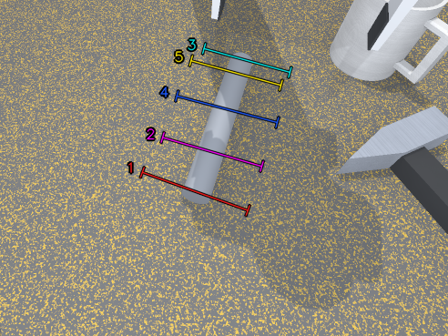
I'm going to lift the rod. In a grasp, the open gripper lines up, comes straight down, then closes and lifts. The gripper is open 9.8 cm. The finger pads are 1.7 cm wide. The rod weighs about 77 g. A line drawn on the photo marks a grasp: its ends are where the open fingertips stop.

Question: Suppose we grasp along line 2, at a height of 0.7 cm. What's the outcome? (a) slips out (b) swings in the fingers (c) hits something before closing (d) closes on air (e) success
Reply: e
